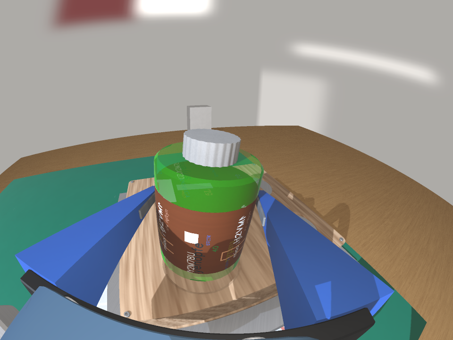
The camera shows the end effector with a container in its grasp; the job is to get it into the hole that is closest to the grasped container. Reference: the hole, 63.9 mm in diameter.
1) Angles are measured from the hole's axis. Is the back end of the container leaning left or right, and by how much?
Right, 7°
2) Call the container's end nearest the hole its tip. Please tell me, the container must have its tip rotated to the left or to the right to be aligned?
To the right.
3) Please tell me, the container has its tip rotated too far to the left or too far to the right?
Too far to the left.
